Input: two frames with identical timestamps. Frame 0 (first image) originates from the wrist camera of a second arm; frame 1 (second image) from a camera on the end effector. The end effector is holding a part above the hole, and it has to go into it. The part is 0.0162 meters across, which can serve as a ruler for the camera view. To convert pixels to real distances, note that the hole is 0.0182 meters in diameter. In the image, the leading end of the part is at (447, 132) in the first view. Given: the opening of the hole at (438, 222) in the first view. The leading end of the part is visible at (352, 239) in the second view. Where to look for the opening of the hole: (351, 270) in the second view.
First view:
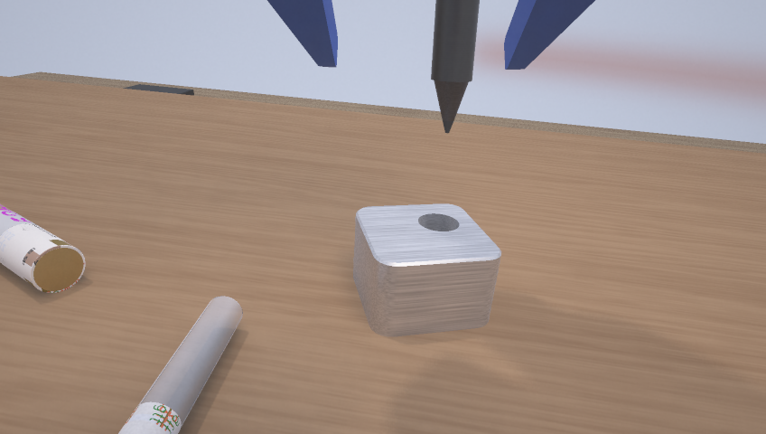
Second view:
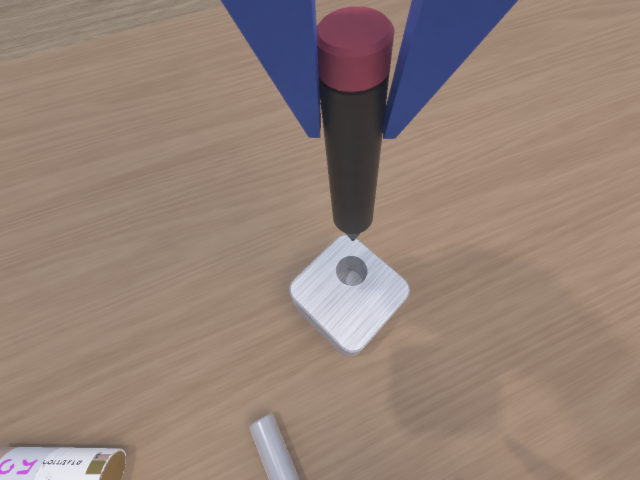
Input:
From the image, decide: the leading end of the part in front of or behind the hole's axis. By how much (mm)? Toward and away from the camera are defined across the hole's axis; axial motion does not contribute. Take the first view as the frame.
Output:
2.1 mm behind
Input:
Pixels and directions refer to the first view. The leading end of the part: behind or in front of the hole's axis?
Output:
behind
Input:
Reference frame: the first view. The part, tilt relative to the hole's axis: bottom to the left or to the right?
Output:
right
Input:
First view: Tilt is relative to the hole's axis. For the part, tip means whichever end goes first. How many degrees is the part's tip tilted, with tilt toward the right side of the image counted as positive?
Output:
2°
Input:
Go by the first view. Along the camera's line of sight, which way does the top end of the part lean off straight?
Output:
Away from the camera
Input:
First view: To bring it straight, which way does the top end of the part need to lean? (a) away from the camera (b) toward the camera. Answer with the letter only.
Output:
b
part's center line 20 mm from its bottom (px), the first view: (451, 82)
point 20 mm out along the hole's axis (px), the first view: (444, 179)
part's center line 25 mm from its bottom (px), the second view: (352, 211)
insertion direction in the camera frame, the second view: [0.01, 0.42, 0.91]
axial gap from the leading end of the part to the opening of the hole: 39.5 mm
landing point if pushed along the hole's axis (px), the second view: (348, 268)
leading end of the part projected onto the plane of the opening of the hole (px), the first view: (436, 219)
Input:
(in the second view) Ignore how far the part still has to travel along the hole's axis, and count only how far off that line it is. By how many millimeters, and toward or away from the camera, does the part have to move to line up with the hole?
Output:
1.1 mm toward the camera.
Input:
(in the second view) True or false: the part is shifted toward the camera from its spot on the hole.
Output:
False
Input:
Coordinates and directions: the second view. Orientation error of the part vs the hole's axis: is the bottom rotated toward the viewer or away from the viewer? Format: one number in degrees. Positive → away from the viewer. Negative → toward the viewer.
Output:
-1
